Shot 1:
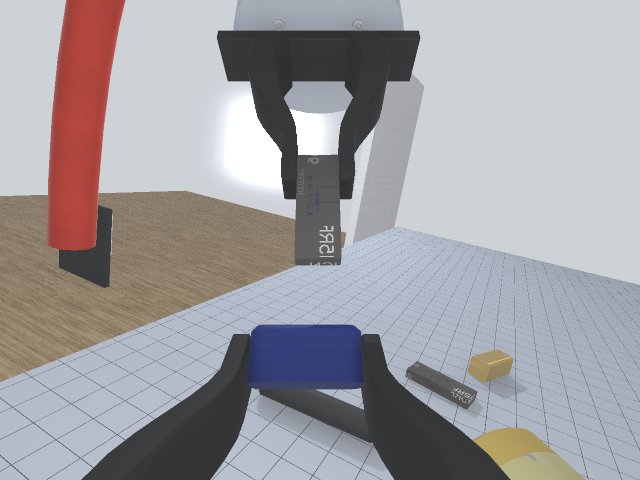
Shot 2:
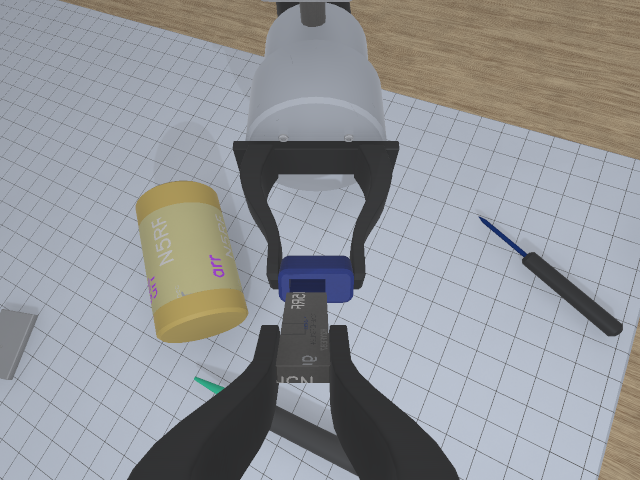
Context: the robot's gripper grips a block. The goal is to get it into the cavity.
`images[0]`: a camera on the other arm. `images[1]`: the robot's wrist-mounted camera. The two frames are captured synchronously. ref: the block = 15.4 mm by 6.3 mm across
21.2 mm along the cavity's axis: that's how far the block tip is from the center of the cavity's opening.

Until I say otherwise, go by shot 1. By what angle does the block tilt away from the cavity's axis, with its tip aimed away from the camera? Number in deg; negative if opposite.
0
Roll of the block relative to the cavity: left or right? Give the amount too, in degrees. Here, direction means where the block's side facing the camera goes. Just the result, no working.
0 degrees
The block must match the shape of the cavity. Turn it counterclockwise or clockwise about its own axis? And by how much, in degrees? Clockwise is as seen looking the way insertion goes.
0 degrees
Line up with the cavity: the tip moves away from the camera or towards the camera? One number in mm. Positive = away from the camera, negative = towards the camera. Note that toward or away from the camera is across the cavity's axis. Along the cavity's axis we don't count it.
5
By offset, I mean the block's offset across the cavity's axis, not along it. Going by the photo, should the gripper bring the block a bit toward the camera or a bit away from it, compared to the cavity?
A bit away from the camera, 5 mm.
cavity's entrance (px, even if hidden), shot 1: x=318, y=329
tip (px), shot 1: x=318, y=261
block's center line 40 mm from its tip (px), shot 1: x=318, y=165
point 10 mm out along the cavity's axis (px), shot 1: x=318, y=299
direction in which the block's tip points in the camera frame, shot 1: [0.00, 0.88, -0.47]
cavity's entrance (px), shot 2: x=307, y=286
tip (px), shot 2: x=306, y=299
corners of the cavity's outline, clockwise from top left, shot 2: x=288, y=279, x=325, y=279, x=325, y=293, x=289, y=293
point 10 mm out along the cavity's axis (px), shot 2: x=306, y=297
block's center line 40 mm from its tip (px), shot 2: x=303, y=367
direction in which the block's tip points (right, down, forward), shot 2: [-0.01, -0.35, 0.94]
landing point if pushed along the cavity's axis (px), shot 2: x=307, y=275
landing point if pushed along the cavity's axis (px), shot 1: x=317, y=325
